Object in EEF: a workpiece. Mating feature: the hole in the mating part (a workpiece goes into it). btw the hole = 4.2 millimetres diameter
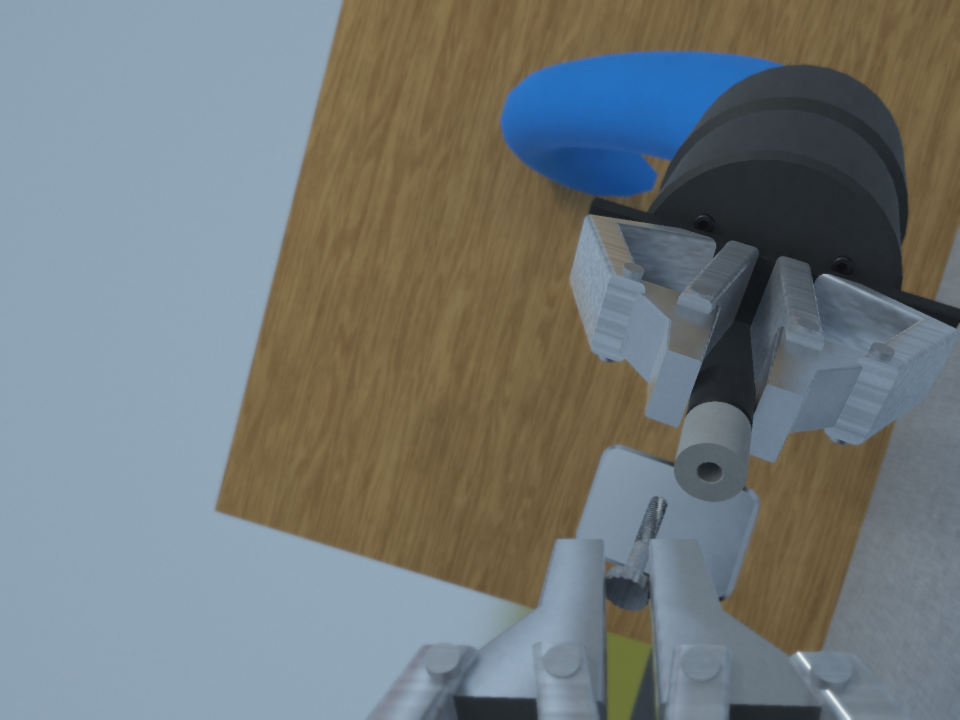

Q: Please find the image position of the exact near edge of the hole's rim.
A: (712, 463)
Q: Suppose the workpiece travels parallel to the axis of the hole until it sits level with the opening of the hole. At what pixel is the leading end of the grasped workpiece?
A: (667, 467)
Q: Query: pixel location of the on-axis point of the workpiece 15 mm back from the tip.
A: (635, 566)
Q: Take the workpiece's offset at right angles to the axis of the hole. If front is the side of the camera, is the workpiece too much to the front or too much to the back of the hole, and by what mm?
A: Too much to the back, 1.0 mm.
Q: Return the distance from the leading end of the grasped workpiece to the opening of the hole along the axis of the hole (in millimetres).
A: 10.0
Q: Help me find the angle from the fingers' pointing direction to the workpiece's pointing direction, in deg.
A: 17.0
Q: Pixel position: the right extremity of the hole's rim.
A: (722, 475)
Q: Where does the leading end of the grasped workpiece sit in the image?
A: (659, 502)
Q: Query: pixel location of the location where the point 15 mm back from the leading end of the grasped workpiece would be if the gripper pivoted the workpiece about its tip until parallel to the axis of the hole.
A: (644, 561)
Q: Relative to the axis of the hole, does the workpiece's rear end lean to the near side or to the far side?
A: far side
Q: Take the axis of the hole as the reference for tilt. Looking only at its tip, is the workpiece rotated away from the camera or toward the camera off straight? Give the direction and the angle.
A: Toward the camera, 6.3°
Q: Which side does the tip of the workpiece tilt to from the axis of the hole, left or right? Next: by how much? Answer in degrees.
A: 4.7 degrees right
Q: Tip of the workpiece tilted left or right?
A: Right
